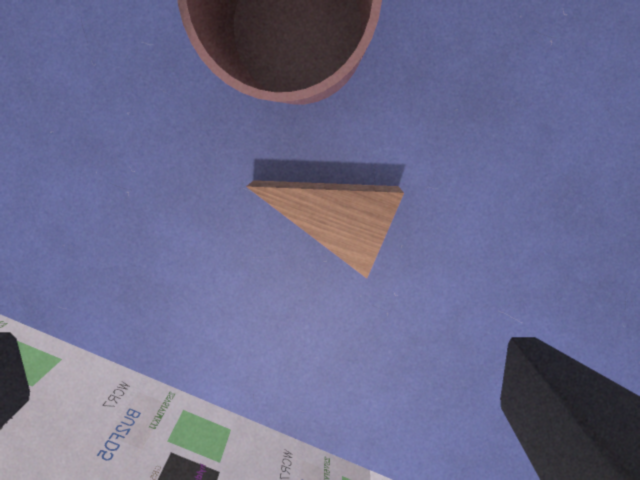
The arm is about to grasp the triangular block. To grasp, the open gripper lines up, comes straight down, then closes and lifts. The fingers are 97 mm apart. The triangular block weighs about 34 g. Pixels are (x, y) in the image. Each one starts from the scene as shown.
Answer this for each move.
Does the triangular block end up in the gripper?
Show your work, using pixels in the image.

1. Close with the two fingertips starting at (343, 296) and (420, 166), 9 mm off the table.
Way in: clear.
The fingers overlap it by 13 mm from their tips.
Width at the pads: 56 mm
Once gripped, the pads press on it head-on.
Weight: about 34 g
Center of mass: (339, 216), 27 mm horizontally from the middle of where it's gripped
The pads can hold that.
Answer: Yes

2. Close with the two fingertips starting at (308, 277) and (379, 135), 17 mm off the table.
Way in: clear.
The fingers overlap it by 5 mm from their tips.
Width at the pads: 43 mm
Once gripped, the pads press on it about 20° from head-on.
Weight: about 34 g
Center of mass: (339, 216), 1 mm horizontally from the middle of where it's gripped
The pads can hold that.
Answer: Yes

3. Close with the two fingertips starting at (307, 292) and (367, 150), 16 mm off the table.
Way in: clear.
The fingers overlap it by 6 mm from their tips.
Width at the pads: 43 mm
Once gripped, the pads press on it about 20° from head-on.
Weight: about 34 g
Center of mass: (339, 216), 0 mm horizontally from the middle of where it's gripped
The pads can hold that.
Answer: Yes

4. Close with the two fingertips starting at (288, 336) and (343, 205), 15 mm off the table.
Way in: a finger hits the triangular block at (353, 212).
Answer: No

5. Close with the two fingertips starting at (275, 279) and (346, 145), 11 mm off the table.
Way in: clear.
The fingers overlap it by 11 mm from their tips.
Width at the pads: 31 mm
Once gripped, the pads press on it about 20° from head-on.
Weight: about 34 g
Center of mass: (339, 216), 16 mm horizontally from the middle of where it's gripped
The pads can hold that.
Answer: Yes
